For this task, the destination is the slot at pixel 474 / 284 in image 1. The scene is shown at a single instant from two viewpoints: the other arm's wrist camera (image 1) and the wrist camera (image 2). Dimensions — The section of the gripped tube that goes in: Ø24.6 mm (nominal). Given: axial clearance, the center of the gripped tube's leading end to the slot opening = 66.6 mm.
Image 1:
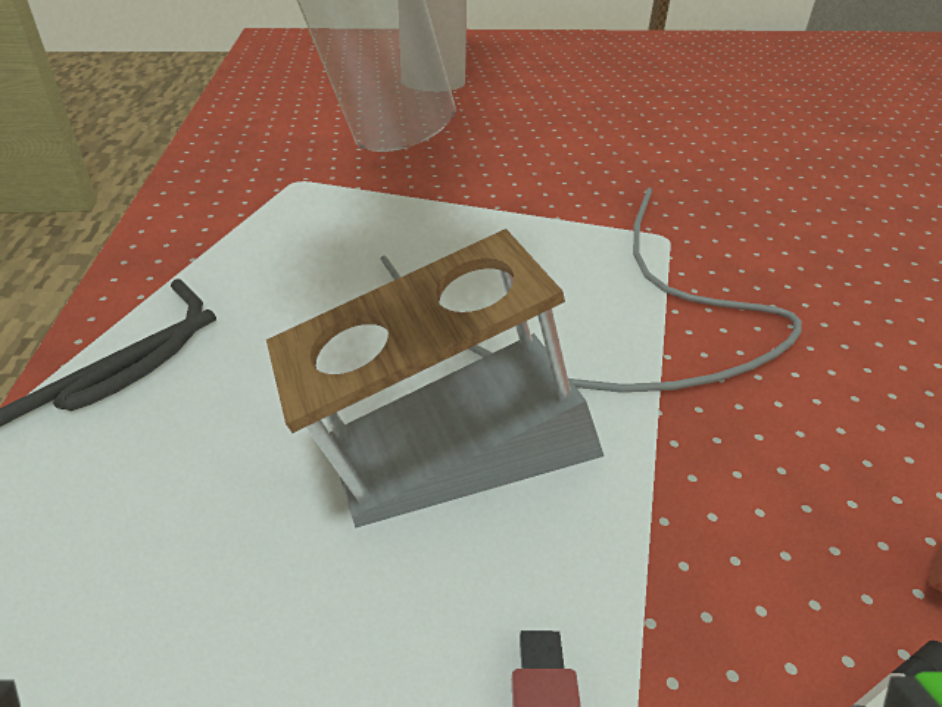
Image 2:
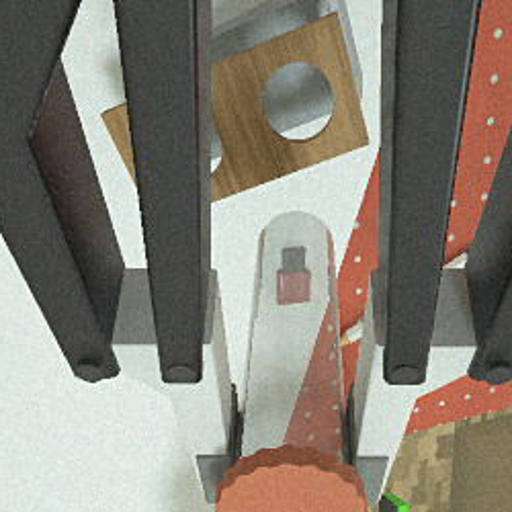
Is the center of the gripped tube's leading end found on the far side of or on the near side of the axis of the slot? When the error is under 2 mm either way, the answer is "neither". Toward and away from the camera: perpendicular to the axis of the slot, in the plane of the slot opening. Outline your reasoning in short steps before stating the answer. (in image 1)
Image 1: tip at (405, 126), slot at (474, 284)
Image 2: tip at (295, 248), slot at (298, 104)
Let g be the gap along the axis, d the offset away from image 1's camera, and s the offset to the right in image 1
s ≈ -3.8 mm
In image 1 it looks 39.6 mm out along the axis: 0.8 g + 0.6 d + 0.01 s = 39.6
In image 2 it looks 39.6 mm out along the axis: 0.27 g - 0.95 d - 0.16 s = 39.6
Solving: g = 66.2 mm, d = -22.2 mm
=> near side
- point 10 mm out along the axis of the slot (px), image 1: (466, 260)
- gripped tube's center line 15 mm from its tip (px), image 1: (383, 61)
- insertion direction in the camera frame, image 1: [0.26, 0.69, 0.68]
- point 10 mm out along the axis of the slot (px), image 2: (297, 113)
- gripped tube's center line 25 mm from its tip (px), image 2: (294, 287)
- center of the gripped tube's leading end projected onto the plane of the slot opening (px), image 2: (296, 169)
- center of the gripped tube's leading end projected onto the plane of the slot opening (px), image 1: (477, 330)
